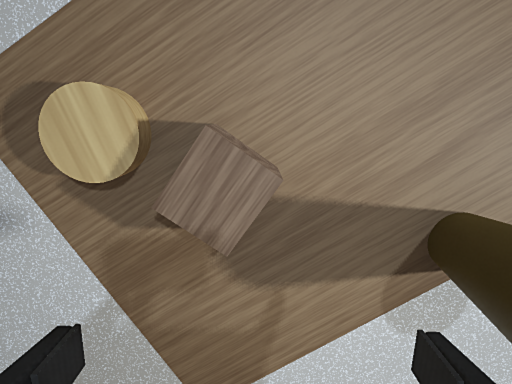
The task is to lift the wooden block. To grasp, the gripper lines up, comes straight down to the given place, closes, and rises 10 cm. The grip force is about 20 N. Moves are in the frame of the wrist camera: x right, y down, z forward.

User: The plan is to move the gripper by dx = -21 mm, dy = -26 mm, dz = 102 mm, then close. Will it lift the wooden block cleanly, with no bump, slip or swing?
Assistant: No.

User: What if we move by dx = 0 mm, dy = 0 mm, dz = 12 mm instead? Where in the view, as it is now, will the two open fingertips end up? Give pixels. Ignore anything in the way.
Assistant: [103, 326] and [395, 331]

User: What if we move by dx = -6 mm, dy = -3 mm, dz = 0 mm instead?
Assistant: [64, 333] and [394, 338]
